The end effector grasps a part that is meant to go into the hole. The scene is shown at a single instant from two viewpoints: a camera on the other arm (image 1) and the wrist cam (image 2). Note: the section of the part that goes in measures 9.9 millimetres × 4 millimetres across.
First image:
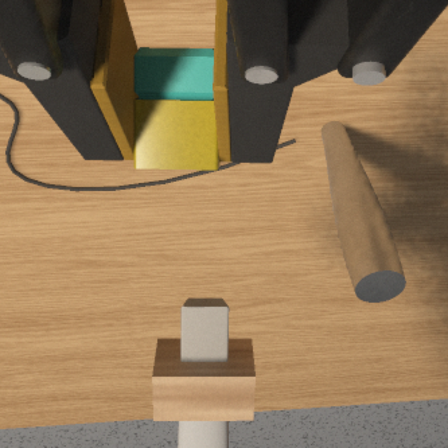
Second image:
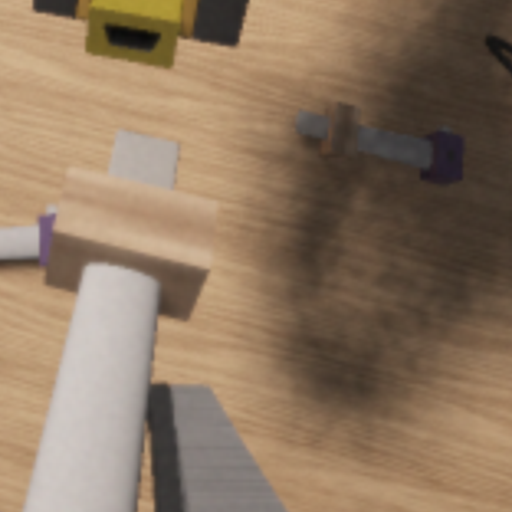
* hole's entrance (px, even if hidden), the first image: (178, 164)
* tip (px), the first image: (205, 302)
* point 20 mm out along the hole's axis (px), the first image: (177, 259)
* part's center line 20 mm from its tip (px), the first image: (204, 386)
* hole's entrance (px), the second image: (131, 38)
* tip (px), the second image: (146, 143)
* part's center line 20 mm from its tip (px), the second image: (126, 257)
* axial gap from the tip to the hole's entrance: 28.5 mm
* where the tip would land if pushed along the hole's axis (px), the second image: (164, 36)
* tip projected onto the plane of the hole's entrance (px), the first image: (206, 166)

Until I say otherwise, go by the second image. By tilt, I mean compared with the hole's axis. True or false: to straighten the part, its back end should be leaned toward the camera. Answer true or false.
true

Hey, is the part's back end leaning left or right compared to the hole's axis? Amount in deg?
left, 0.4°

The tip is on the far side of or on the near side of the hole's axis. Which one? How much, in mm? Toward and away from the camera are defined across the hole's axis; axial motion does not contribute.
near side, 1.9 mm

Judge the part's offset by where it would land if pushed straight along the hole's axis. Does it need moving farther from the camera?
Yes.

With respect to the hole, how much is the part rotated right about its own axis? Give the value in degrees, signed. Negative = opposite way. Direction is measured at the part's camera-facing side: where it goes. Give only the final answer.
3.1
